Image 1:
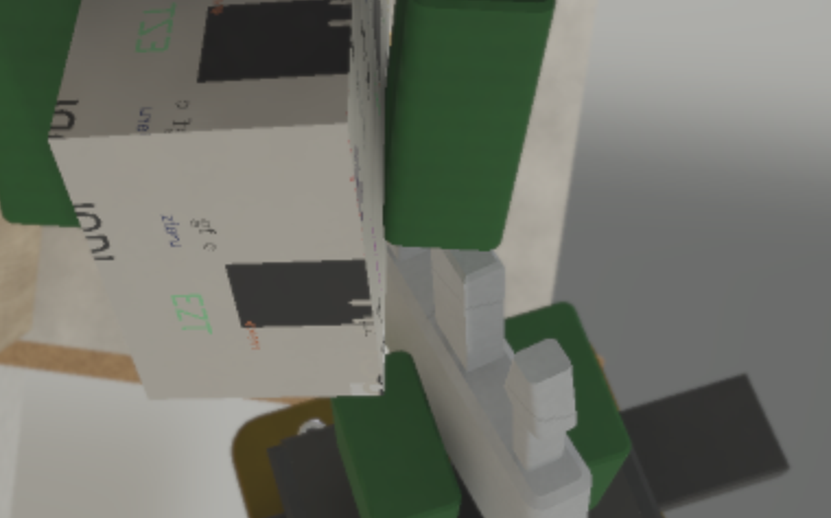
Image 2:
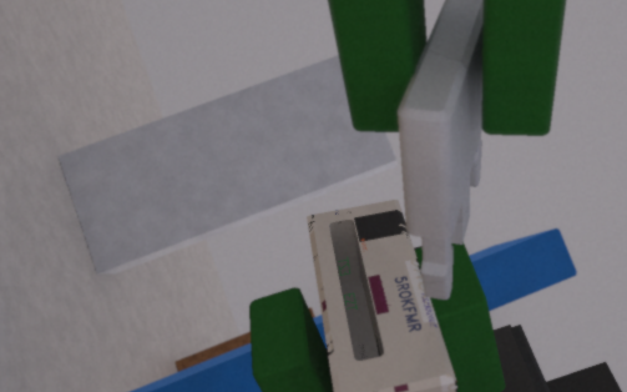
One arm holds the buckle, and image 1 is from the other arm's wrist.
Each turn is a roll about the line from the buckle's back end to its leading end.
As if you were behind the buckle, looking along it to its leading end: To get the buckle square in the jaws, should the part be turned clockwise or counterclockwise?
Counterclockwise
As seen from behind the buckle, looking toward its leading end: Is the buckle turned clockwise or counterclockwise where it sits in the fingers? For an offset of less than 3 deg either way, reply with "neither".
Clockwise
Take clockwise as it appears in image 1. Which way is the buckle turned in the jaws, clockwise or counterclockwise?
Counterclockwise
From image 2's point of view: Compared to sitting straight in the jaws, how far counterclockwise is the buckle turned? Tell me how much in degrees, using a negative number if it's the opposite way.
-8.3
